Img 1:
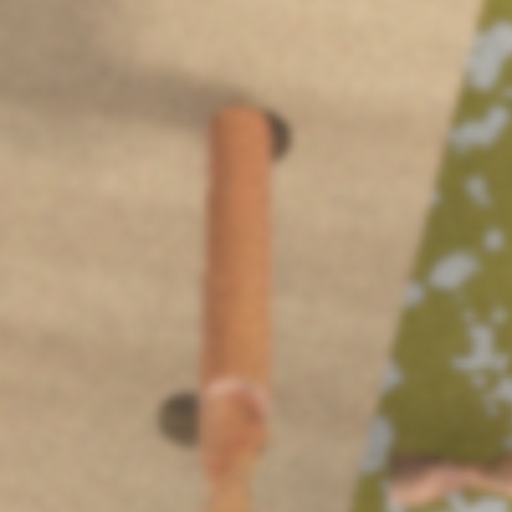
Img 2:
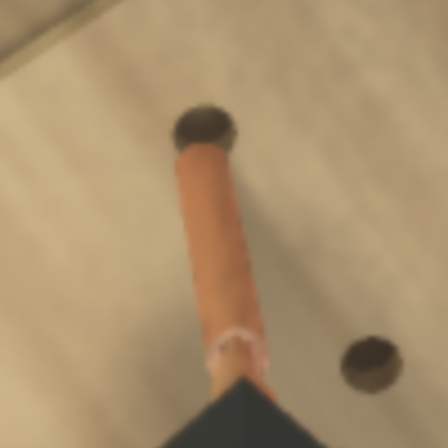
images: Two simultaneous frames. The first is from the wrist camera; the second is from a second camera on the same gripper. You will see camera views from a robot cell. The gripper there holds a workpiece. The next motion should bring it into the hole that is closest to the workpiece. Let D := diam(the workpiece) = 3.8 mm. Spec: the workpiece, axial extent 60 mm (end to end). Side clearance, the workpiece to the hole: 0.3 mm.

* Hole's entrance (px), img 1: (256, 138)
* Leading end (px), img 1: (239, 129)
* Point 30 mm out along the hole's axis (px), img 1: (264, 457)
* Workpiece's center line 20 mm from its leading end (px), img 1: (236, 332)
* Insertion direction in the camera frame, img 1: [0.00, -0.41, 0.91]
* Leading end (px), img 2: (201, 165)
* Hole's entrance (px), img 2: (204, 134)
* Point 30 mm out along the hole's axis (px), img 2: (239, 345)
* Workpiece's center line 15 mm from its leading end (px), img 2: (221, 268)
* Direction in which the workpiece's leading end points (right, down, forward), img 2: [-0.10, -0.23, 0.97]
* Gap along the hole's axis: 1.2 mm
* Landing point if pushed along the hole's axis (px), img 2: (200, 158)
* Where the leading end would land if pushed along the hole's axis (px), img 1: (238, 118)

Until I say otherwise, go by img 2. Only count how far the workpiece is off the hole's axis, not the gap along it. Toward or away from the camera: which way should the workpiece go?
Toward the camera

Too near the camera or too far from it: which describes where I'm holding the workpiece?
Too far from it.
